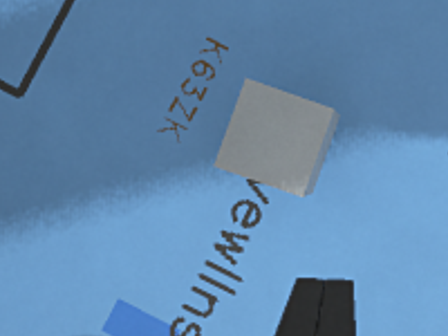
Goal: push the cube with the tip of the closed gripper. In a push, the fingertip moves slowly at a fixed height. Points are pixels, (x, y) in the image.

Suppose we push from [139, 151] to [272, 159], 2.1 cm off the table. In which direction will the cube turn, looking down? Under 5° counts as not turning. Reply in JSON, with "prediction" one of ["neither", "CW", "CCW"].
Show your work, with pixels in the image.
In the image, it goes mostly right.
The center of mass is at [281, 139].
The push's line passes below the center of mass.
Pushing right, below the center of mass, turns it counterclockwise.
Answer: {"prediction": "CCW"}
